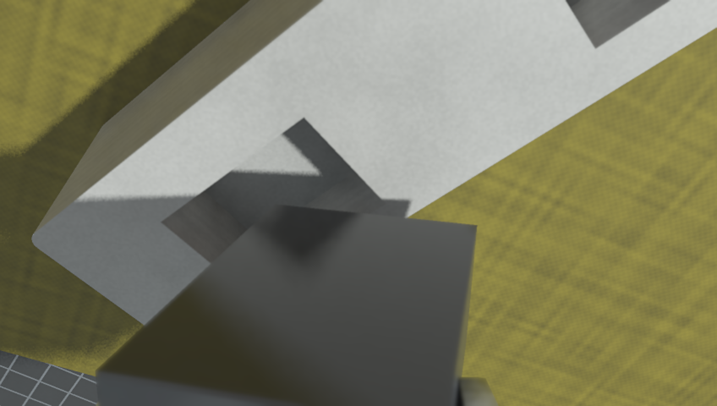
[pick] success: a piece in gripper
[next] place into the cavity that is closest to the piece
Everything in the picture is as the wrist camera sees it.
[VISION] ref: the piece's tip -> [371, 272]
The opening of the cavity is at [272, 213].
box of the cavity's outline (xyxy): [160, 117, 386, 292]
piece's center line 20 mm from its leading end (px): [345, 325]
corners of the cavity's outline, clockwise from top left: [160, 222], [303, 117], [386, 203], [245, 292]
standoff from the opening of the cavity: 0.0136 m
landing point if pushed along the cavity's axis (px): [370, 225]
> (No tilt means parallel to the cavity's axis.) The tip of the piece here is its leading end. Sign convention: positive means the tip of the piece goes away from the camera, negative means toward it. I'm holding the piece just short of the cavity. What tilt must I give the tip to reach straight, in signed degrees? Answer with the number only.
-16
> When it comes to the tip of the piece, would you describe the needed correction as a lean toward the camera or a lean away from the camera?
Toward
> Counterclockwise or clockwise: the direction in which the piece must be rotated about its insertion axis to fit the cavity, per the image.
counterclockwise
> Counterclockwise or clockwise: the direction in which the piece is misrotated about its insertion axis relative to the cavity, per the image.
clockwise
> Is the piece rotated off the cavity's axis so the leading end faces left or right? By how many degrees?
right, 14 deg
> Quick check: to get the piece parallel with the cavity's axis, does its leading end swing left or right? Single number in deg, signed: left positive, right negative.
14
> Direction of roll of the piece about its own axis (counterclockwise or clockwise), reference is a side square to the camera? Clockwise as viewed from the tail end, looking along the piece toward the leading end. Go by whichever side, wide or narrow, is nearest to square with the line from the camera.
counterclockwise
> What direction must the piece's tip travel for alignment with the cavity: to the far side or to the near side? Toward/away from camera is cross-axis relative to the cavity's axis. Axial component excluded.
near side
